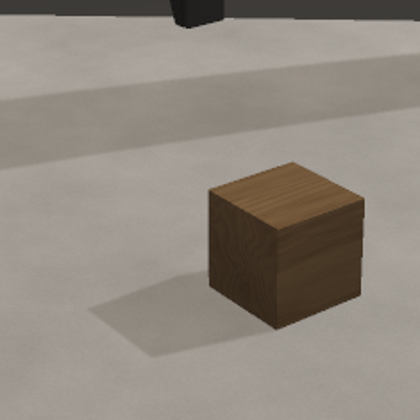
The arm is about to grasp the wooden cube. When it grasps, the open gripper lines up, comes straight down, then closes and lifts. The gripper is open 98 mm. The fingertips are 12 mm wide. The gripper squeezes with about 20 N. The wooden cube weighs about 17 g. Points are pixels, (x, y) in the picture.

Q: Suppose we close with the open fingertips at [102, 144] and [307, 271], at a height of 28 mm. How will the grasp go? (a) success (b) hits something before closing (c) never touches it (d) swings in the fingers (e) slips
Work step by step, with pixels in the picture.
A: Way in: clear.
The fingers overlap it by 3 mm from their tips.
They meet a corner or a slope.
That's too steep for friction to hold.
Answer: e
